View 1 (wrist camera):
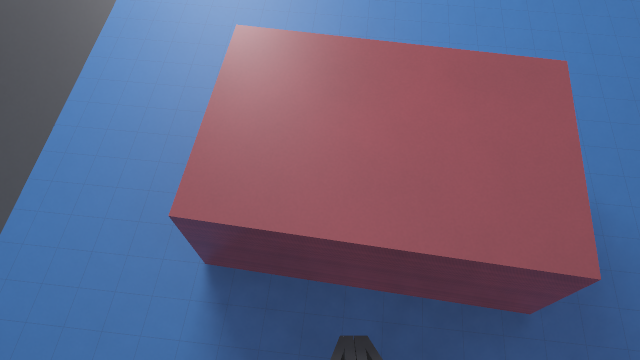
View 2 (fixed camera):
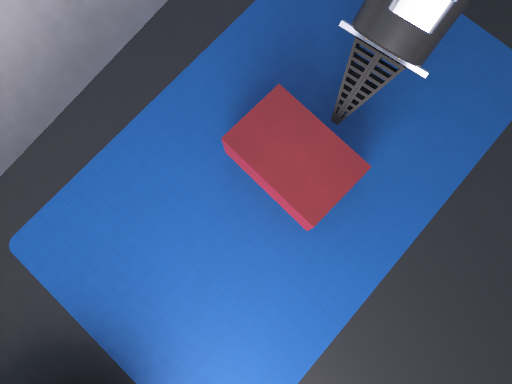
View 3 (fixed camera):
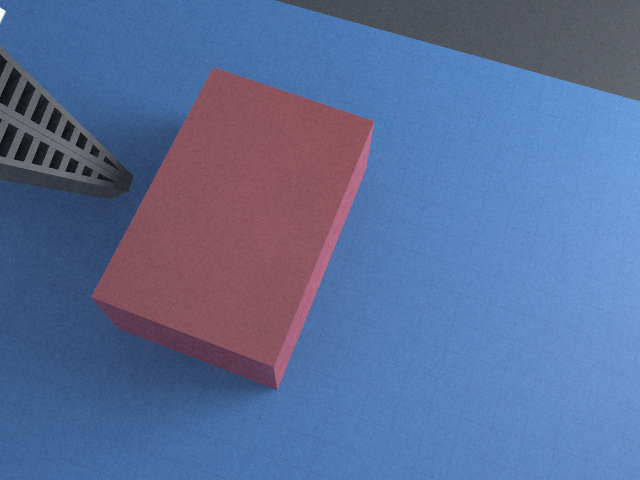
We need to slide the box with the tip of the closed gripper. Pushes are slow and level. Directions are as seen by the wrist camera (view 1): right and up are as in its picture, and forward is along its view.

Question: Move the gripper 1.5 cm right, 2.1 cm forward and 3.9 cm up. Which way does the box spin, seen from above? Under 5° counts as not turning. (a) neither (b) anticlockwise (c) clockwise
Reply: b
